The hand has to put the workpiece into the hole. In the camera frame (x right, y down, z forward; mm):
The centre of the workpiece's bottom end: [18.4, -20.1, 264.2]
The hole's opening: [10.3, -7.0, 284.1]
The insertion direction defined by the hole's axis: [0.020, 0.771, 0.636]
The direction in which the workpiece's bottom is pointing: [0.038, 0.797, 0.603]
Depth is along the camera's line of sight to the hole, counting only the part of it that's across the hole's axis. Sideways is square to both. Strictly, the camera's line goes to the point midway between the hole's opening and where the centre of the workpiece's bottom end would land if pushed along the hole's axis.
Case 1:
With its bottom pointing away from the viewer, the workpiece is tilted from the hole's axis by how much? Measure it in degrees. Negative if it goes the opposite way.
-2
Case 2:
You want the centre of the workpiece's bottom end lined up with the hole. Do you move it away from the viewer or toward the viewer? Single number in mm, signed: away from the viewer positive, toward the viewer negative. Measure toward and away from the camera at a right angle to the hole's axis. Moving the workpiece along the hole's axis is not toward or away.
7
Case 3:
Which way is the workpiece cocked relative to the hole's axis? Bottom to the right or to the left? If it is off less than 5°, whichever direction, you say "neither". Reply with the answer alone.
neither
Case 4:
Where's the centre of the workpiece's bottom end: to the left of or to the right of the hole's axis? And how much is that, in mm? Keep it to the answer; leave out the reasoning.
9 mm right
